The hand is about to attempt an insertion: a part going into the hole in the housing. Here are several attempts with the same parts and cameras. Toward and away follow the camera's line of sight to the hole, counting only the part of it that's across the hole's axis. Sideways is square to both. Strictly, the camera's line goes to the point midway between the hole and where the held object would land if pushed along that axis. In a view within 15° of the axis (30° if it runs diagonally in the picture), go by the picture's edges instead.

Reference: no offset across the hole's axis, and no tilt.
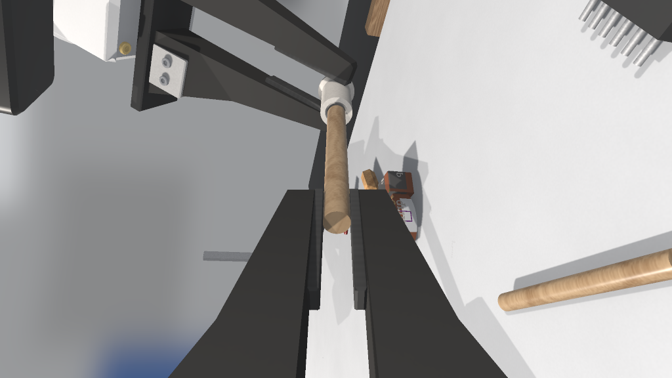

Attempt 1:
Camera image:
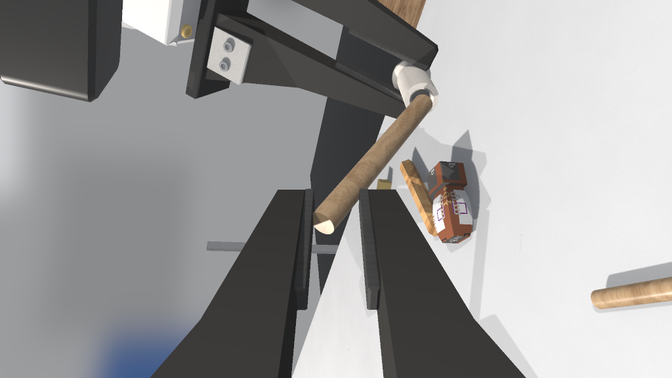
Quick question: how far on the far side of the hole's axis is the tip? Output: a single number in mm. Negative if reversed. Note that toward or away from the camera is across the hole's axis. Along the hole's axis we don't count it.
0
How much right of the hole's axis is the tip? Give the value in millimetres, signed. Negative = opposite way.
0
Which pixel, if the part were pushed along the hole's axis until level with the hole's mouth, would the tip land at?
[421, 99]

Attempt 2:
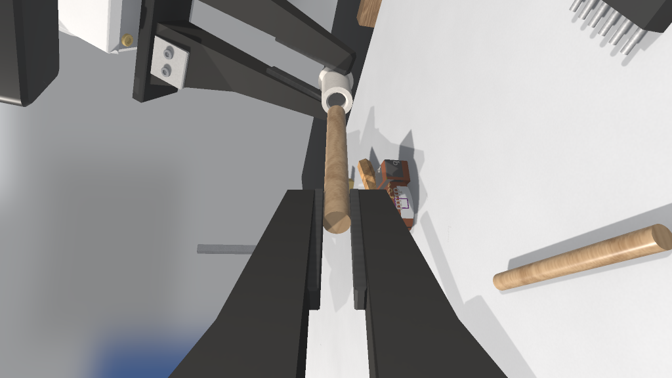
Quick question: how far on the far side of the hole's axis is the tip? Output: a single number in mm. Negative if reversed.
1
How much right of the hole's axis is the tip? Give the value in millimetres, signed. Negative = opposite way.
0
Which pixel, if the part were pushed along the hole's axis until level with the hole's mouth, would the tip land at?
[335, 105]

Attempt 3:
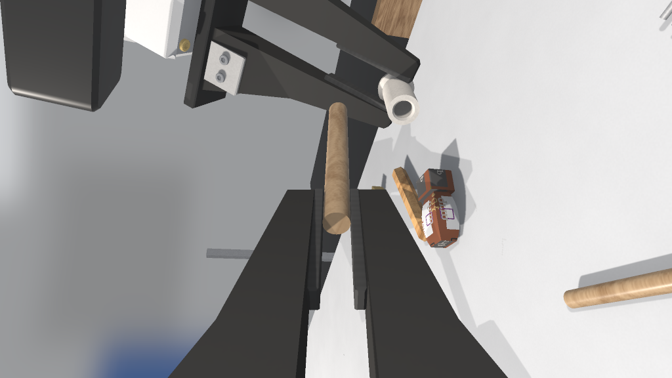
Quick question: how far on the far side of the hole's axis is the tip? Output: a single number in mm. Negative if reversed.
-6
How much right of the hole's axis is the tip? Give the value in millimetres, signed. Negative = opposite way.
-22
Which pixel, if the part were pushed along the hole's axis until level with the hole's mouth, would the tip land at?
[338, 108]

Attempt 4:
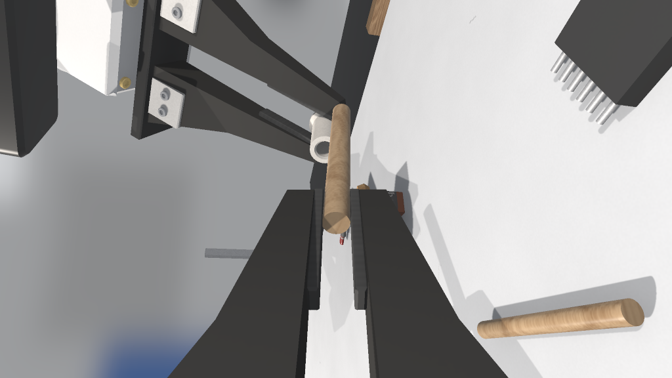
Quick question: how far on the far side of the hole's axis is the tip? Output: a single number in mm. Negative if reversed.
-15
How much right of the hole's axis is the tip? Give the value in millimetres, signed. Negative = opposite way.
6
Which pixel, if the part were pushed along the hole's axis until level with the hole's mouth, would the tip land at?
[341, 111]

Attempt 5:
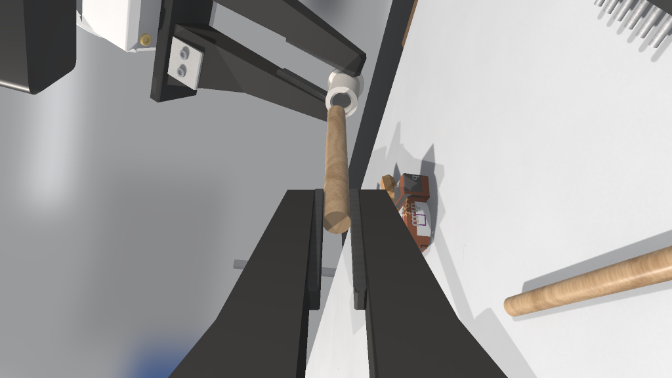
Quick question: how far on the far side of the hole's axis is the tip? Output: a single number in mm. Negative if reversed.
4
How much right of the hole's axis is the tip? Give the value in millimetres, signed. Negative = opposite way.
-1
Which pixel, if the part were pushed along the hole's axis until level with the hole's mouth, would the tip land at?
[336, 112]

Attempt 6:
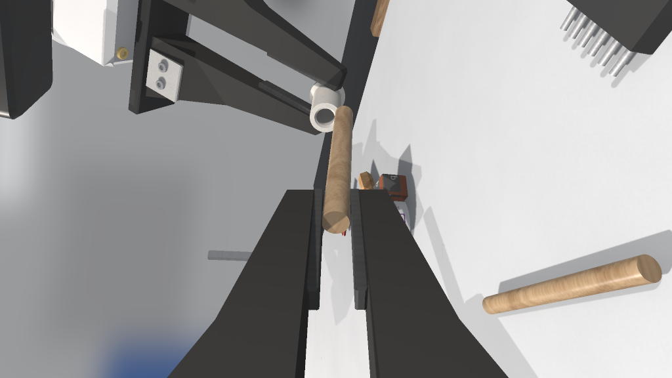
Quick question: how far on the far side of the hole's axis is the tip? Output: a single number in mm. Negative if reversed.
-3
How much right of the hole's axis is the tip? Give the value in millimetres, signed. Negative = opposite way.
6
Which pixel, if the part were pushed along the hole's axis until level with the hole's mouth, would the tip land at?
[344, 111]

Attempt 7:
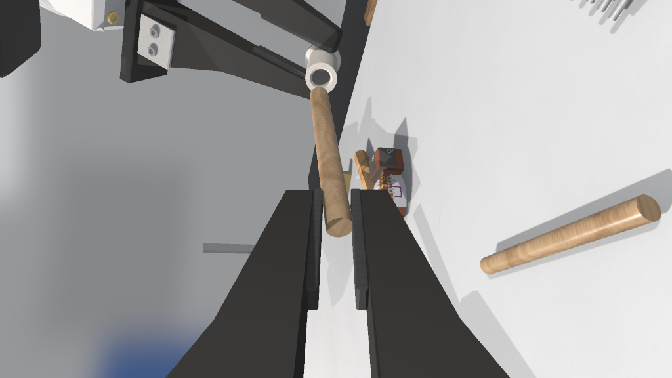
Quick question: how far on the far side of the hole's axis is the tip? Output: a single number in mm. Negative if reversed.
3
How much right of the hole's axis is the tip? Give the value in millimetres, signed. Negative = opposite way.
0
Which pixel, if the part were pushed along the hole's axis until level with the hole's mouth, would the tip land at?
[319, 85]
